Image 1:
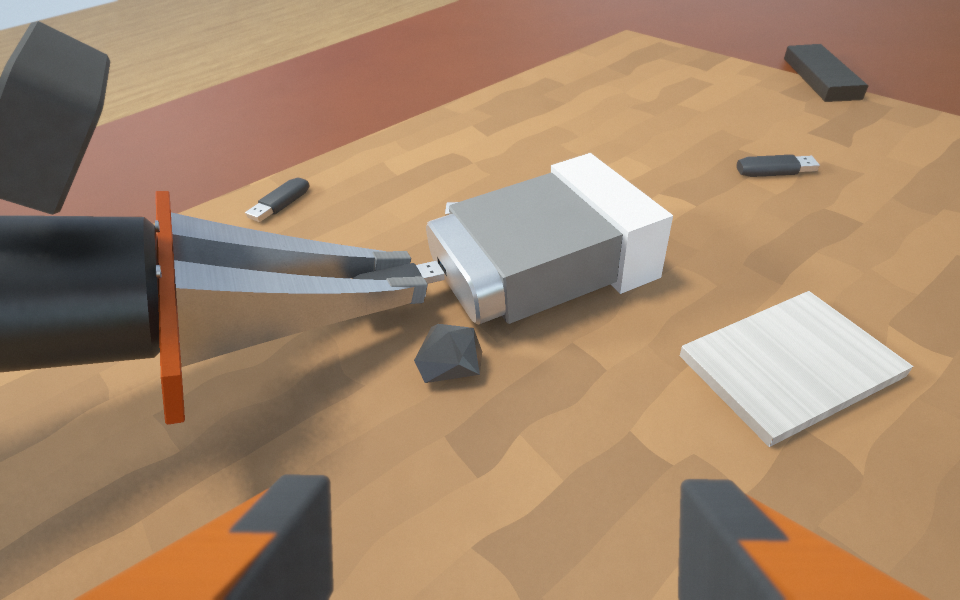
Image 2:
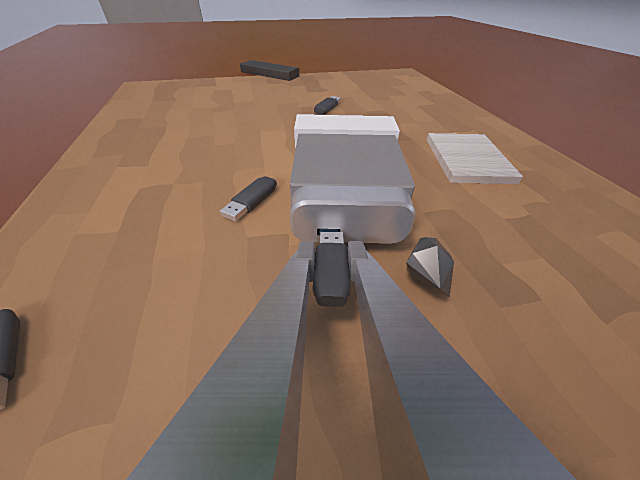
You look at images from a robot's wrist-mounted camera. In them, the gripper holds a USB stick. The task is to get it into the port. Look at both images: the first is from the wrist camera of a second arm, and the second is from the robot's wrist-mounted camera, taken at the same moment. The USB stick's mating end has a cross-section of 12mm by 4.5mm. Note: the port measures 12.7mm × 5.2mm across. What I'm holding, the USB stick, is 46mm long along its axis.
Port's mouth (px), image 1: [441, 266]
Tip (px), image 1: [440, 270]
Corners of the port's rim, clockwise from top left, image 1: [436, 256], [445, 269], [447, 277], [438, 263]
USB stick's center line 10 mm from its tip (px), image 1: [422, 274]
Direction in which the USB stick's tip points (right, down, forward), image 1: [0.92, -0.23, 0.33]
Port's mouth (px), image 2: [328, 232]
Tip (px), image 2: [331, 235]
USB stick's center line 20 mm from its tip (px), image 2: [331, 259]
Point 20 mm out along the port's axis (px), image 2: [328, 260]
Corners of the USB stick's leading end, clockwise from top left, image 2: [320, 231], [342, 231], [342, 238], [320, 238]
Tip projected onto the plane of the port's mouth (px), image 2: [331, 233]
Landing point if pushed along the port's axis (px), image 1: [443, 269]
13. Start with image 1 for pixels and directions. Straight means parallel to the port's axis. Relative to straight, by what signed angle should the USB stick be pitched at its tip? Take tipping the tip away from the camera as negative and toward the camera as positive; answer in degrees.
+4°
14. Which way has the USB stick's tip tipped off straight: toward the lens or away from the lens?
Away from the lens, by 4°.
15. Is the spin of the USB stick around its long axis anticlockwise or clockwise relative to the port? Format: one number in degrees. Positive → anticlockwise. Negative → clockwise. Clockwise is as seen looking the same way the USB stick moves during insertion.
+1
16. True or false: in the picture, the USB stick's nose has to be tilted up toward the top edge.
True
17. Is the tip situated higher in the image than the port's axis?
No
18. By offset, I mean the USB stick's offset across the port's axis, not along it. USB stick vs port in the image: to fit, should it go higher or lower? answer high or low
high
